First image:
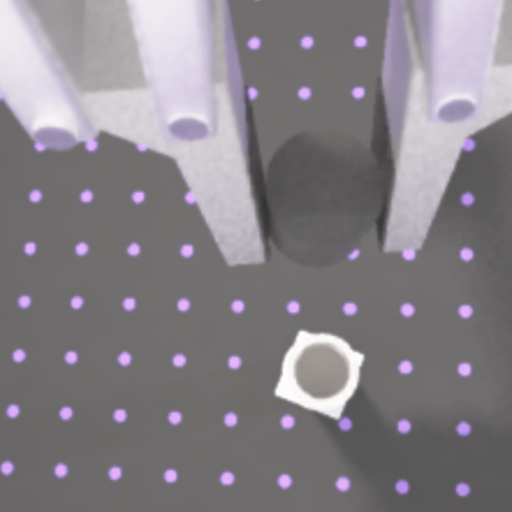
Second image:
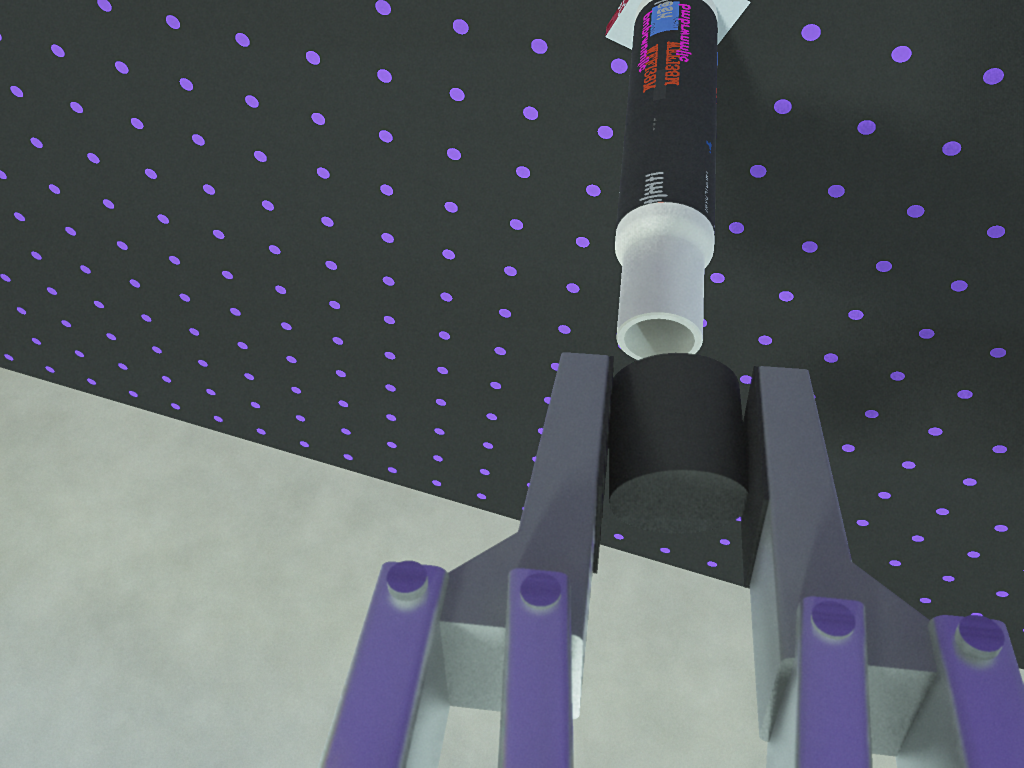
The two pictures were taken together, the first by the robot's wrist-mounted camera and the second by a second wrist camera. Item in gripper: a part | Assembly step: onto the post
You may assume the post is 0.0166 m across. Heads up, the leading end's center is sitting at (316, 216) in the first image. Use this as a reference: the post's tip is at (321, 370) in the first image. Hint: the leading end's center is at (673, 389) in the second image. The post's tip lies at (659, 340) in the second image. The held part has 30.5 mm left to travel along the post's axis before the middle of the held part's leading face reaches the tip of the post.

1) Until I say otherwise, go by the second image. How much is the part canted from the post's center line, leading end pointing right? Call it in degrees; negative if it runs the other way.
-4

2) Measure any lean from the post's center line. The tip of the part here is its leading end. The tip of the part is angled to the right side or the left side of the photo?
It is angled to the left side.

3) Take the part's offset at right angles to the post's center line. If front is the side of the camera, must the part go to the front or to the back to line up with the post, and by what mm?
To the back, 28.6 mm.

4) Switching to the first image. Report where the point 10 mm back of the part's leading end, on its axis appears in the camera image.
(320, 202)

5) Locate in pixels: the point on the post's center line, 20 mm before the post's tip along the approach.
(322, 368)

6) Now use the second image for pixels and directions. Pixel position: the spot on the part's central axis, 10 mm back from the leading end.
(676, 446)

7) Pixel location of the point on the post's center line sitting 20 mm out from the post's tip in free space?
(654, 428)

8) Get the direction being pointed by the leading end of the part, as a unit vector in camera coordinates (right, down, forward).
[0.05, -0.83, 0.55]

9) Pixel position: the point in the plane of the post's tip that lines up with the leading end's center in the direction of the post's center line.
(679, 239)

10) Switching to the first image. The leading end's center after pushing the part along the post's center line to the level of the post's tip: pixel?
(316, 248)
